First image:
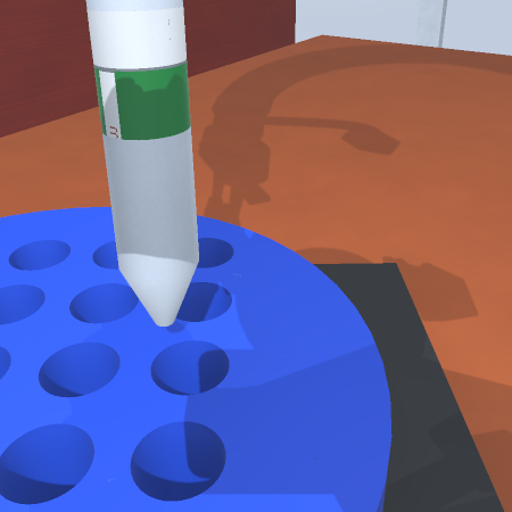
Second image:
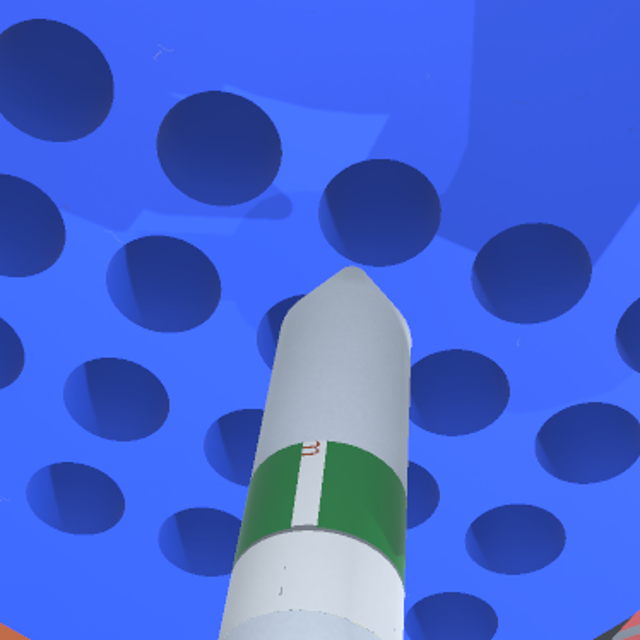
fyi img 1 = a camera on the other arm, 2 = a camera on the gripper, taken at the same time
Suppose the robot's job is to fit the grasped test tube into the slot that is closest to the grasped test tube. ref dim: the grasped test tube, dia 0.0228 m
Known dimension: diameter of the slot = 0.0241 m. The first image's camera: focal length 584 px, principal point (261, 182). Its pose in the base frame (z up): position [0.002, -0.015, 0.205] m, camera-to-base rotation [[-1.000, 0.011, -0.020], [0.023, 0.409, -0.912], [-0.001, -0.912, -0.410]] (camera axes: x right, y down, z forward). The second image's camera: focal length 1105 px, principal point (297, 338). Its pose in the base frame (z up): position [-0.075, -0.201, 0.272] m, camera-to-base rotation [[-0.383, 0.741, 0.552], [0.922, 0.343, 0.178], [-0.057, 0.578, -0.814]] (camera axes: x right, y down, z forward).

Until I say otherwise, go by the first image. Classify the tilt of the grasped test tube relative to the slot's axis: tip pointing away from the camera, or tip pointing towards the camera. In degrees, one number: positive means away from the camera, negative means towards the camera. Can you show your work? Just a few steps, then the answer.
If it were straight, the grasped test tube would be seen about 53° from end-on
It's seen about 55° from end-on
Its tail end leans 55 - 53 = 2° away from the camera, so its tip points towards the camera
Final answer: -2
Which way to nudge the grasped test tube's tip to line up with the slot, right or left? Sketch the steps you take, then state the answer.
Tip at (164, 320), slot at (190, 366)
Gap along the axis ≈ 15.3 mm
Pushed straight in, it lands at (168, 361)
Its miss has a component of 21.5 px left
Scale that way ≈ 3.29 px/mm
Offset = 21.5 / 3.29 = 6.5 mm
Final answer: Right
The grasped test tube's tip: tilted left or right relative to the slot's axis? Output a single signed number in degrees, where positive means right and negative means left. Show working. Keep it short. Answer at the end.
Tip at (164, 320)
50 mm back along its center line: (150, 163)
If it were straight, that would be at (151, 166)
The difference has a component of 1.4 px left
At about 3.83 px/mm, that's 1.4 / 3.83 = 0.4 mm
Its tail end leans asin(0.4 / 50) = 0° that way
Final answer: 0
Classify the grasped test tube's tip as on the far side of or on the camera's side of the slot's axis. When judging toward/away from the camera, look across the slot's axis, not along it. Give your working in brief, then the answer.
The first image: tip at (164, 320), slot at (190, 366)
The second image: tip at (352, 279), slot at (379, 214)
Let g be the gap along the axis, d the offset away from the first image's camera, and s the offset to the right in the first image
s ≈ -6.5 mm
In the first image it looks 13.7 mm out along the axis: 0.75 g + 0.66 d + 0.02 s = 13.7
In the second image it looks -5.2 mm across the axis (right is positive): -0.96 d + 0.28 s = -5.2
Solving: g = 15.3 mm, d = 3.5 mm
Final answer: Far side
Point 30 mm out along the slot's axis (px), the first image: (184, 283)
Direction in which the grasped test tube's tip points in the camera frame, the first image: [0.02, 0.93, 0.37]
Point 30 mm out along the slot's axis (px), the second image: (379, 298)
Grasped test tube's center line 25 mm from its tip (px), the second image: (343, 357)
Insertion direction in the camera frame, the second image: [0.06, -0.58, 0.81]
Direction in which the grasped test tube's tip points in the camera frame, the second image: [0.10, -0.57, 0.81]
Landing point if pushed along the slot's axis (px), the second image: (353, 238)
